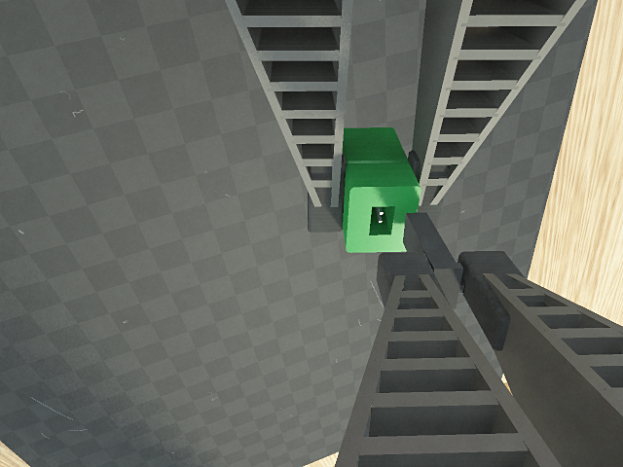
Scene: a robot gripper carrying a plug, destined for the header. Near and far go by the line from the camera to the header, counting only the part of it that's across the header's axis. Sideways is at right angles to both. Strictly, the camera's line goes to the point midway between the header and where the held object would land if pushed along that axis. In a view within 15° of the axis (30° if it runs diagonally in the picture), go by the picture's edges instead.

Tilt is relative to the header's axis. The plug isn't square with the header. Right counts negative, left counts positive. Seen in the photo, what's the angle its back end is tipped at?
-3°
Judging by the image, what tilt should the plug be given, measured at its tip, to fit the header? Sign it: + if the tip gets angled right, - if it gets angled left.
3°
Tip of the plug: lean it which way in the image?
Right
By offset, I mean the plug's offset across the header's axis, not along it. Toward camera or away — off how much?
2.8 mm away from the camera.
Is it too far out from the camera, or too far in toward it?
Too far out from the camera, 2.8 mm.
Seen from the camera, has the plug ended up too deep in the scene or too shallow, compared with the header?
Too deep
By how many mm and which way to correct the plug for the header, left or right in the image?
7.0 mm left
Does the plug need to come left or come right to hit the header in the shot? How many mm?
Left, 7.0 mm
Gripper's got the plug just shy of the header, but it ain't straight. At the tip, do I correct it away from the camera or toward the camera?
Toward
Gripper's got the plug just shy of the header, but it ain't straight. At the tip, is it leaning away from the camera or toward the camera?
Away
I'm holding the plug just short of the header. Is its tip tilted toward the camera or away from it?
Away from the camera.
